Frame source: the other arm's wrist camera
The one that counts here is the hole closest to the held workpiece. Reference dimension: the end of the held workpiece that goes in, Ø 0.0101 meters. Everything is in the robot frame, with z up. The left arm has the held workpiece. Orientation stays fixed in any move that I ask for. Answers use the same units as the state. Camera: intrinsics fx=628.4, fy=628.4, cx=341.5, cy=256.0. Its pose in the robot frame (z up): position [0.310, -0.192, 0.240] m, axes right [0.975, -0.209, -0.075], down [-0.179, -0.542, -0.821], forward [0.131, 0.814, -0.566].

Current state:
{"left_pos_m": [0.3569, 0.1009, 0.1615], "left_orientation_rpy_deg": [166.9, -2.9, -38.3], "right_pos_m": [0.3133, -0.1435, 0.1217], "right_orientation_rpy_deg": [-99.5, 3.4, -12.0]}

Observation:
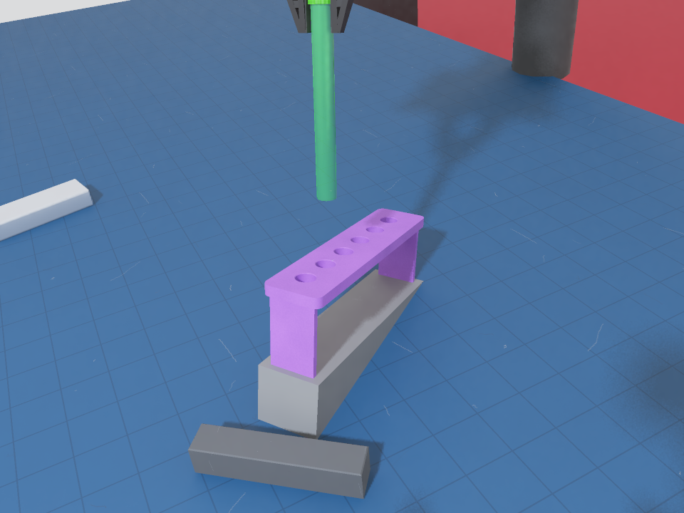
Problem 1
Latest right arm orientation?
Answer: [-99.5, 3.4, -12.0]
